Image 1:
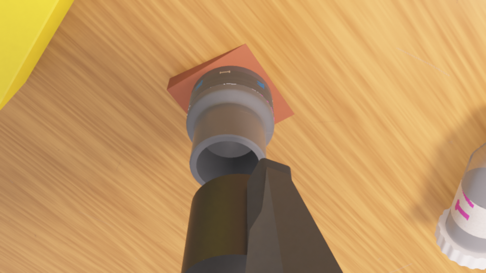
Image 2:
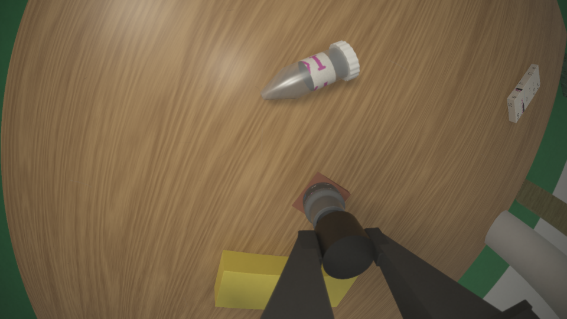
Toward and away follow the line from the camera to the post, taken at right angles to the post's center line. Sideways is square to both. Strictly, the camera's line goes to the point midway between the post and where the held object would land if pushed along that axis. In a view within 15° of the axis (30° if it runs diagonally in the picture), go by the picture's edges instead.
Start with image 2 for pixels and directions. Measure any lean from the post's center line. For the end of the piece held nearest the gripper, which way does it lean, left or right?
right

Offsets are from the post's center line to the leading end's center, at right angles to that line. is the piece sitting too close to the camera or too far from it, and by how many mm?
too close to the camera, 4 mm

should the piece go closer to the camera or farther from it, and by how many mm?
farther from the camera, 4 mm

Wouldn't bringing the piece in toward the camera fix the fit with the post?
No
